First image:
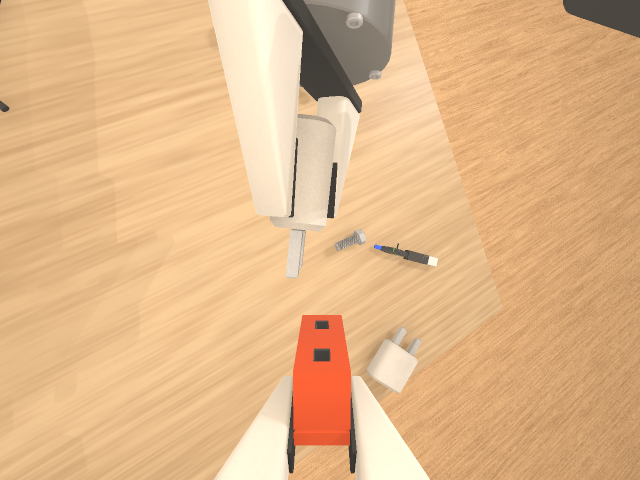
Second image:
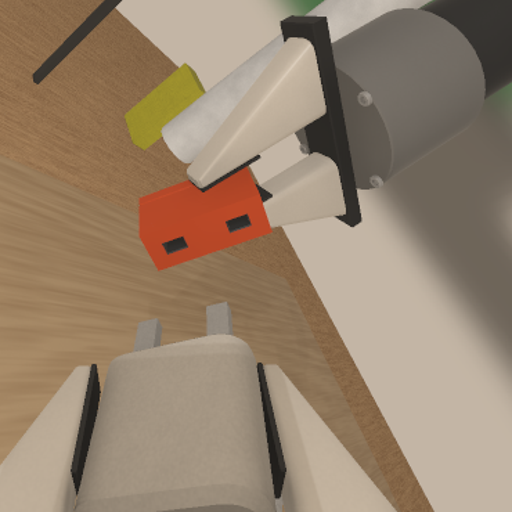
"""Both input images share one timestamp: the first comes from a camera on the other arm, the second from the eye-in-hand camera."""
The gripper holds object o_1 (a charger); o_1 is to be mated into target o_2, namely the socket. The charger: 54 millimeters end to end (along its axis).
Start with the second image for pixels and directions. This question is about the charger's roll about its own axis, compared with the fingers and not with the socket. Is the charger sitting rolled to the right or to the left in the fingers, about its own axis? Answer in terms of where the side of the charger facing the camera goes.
Left
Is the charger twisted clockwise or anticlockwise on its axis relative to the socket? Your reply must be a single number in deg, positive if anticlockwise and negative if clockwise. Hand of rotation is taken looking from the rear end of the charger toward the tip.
0.4
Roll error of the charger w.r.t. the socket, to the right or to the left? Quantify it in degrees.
Left, 0.4°
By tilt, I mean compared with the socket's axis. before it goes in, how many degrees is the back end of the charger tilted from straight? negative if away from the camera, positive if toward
+4.8°
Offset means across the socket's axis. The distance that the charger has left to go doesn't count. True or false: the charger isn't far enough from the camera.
False
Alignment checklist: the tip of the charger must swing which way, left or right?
left
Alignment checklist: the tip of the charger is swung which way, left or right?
right
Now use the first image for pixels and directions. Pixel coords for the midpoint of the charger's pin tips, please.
(294,272)
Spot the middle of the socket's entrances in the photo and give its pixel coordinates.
(321,338)
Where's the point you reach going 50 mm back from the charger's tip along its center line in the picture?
(308,142)
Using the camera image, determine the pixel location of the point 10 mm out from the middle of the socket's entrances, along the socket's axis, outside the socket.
(321,310)
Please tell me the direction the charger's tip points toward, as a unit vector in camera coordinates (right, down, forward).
[-0.11, 0.99, 0.03]
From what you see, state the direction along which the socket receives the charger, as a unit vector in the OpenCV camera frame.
[0.00, 0.99, 0.14]
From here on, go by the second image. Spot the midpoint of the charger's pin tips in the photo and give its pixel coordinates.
(184,315)
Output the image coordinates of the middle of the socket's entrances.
(206,234)
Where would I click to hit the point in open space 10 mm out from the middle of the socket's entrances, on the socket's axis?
(211,255)
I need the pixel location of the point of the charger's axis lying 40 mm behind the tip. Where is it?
(175,455)
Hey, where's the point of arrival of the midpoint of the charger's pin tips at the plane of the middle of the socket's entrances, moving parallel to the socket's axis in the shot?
(178,269)
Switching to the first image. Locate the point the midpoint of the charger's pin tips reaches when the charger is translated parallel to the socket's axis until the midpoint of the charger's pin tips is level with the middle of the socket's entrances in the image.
(295,321)
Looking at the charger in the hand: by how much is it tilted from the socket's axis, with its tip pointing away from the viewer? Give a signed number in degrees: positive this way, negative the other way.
-6.0
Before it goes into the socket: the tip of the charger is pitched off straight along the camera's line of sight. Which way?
Toward the lens
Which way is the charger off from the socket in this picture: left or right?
left
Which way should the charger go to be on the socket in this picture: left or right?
right
